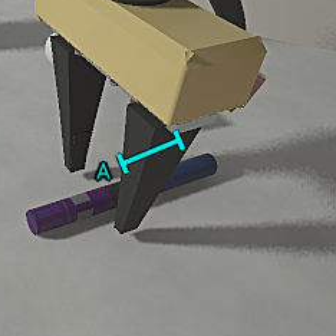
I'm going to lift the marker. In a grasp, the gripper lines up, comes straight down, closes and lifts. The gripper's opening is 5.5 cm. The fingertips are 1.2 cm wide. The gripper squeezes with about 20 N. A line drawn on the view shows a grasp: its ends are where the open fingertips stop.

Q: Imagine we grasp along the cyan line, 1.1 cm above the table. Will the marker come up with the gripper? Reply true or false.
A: false
